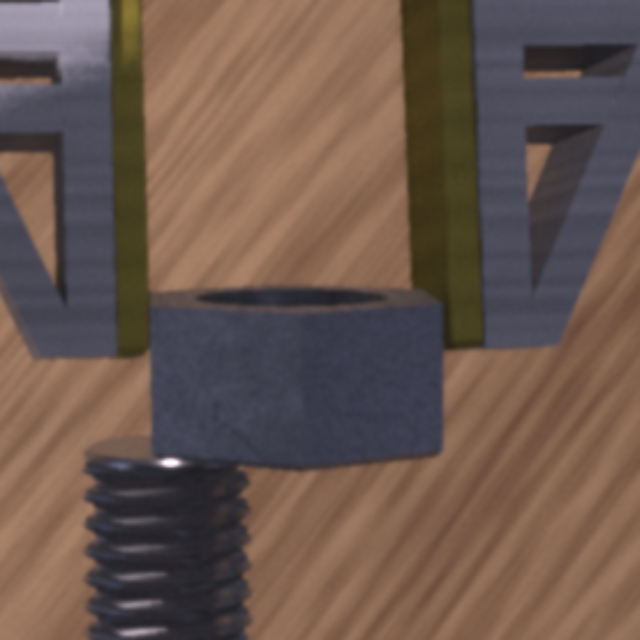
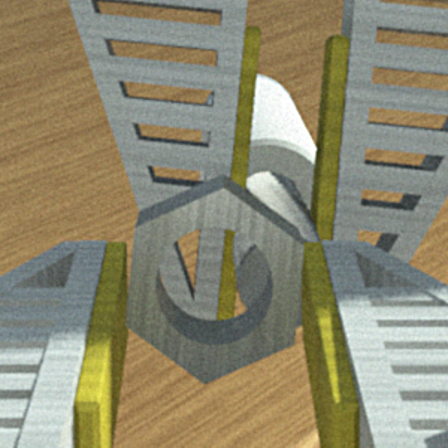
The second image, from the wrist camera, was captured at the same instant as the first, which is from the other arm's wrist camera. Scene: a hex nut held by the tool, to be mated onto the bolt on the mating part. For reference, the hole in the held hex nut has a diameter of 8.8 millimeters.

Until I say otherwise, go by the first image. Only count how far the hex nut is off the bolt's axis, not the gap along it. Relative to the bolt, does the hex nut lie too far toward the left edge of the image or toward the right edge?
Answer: It lies too far toward the right edge.
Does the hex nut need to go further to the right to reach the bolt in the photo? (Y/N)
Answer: N
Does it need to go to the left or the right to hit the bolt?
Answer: left
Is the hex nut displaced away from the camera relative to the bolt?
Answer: No
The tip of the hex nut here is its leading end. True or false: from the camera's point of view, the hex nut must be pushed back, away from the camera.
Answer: True
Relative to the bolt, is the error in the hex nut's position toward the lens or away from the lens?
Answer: Toward the lens
